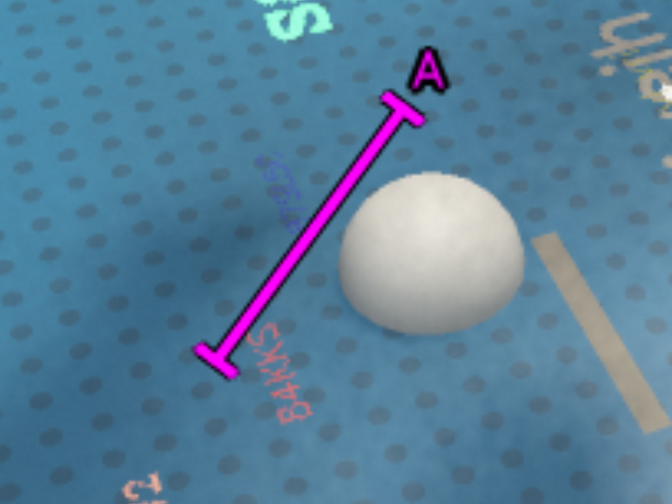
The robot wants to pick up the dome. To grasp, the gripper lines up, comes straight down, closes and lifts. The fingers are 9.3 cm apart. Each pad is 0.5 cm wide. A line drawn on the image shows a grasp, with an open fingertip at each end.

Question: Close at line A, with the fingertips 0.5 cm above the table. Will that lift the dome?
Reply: No.
